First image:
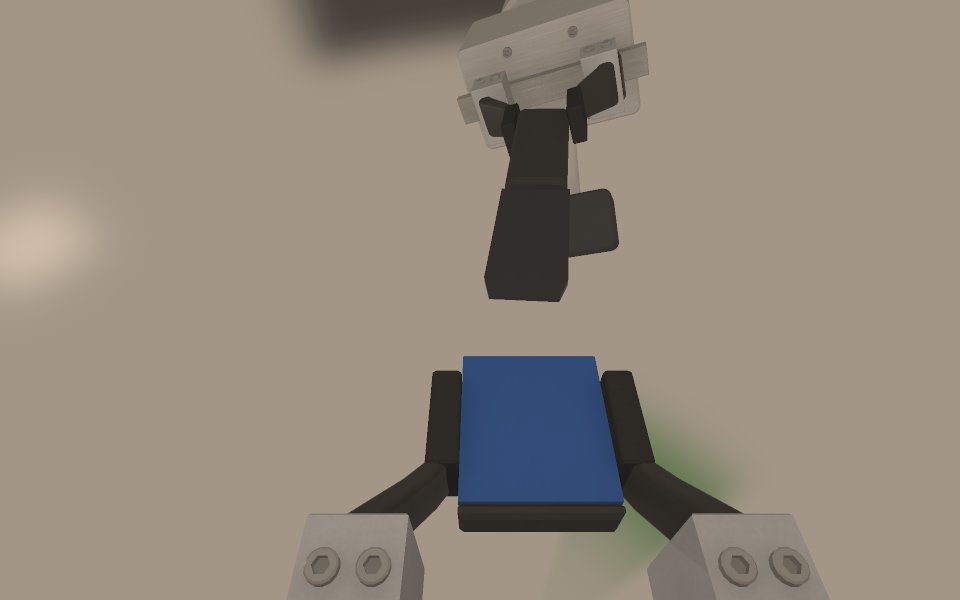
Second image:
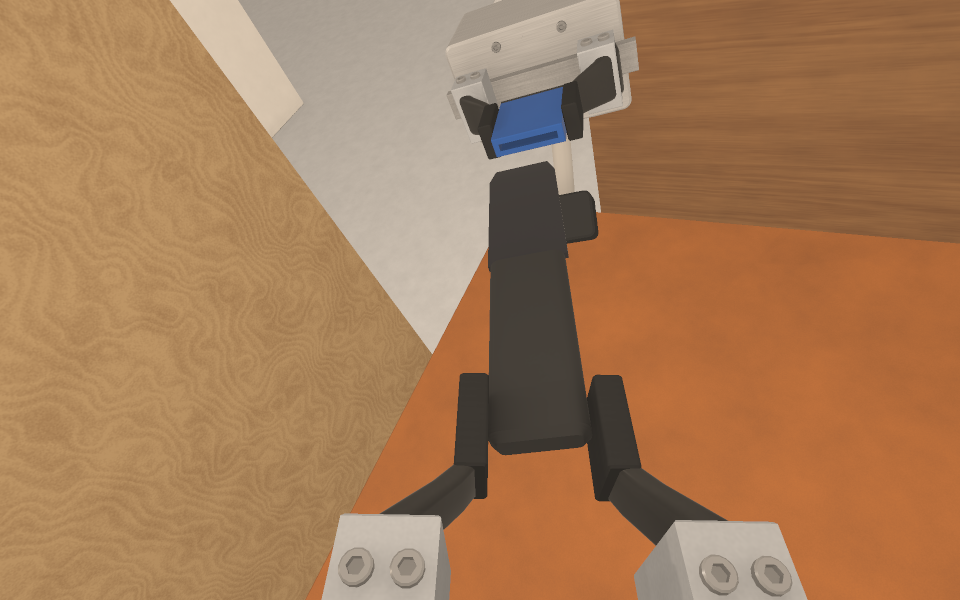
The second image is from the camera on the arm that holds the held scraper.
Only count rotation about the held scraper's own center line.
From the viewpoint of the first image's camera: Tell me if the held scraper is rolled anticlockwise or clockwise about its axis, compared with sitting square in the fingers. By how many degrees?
Clockwise, 15°
